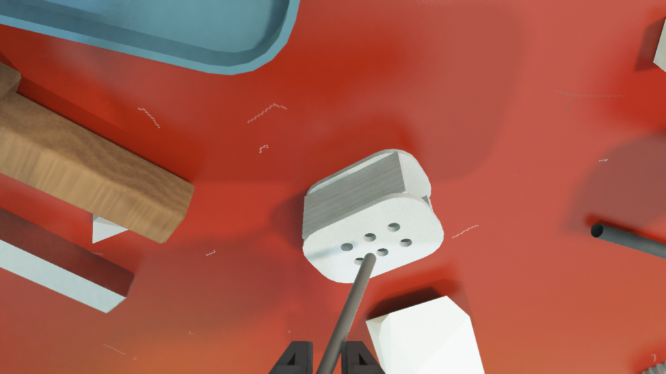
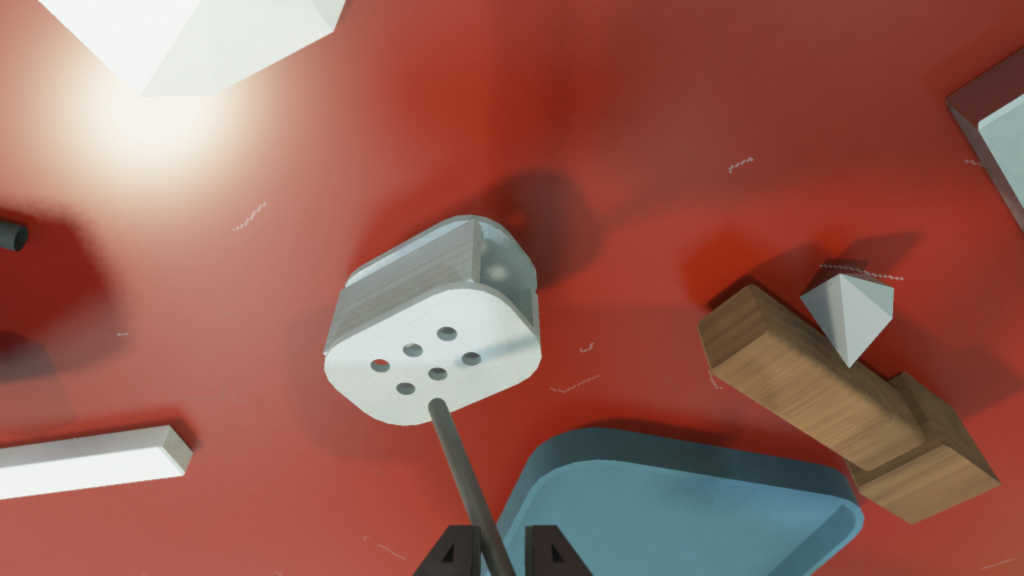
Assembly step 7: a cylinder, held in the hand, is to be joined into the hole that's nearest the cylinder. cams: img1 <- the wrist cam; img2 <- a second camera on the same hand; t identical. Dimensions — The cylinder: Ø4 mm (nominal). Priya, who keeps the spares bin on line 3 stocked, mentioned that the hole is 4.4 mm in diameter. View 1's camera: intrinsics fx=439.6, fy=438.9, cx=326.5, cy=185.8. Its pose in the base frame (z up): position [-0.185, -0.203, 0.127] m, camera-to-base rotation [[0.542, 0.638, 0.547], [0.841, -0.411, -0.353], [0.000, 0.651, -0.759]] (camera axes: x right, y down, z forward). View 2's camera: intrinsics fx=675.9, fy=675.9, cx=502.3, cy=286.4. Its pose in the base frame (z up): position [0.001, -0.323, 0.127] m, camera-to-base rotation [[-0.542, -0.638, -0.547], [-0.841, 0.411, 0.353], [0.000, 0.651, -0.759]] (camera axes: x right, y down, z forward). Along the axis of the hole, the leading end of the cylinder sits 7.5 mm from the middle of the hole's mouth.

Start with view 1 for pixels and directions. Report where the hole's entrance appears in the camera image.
(369, 237)
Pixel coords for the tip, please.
(371, 254)
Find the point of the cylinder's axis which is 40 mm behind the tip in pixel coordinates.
(327, 364)
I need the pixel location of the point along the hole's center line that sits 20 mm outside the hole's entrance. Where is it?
(374, 286)
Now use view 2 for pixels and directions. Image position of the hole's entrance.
(437, 374)
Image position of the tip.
(434, 400)
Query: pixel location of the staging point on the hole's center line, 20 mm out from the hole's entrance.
(430, 449)
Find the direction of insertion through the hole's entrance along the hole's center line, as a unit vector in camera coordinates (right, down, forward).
[0.00, -0.65, 0.76]
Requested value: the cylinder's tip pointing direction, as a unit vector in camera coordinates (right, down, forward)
[-0.36, -0.61, 0.71]
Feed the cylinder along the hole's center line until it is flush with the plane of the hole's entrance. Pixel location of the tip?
(437, 374)
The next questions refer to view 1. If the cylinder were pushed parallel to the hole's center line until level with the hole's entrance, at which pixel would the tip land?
(370, 237)
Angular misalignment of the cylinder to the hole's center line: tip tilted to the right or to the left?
right
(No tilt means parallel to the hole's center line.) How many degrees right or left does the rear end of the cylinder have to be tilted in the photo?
20.8° right.
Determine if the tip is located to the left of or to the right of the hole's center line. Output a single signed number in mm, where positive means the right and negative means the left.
0.2
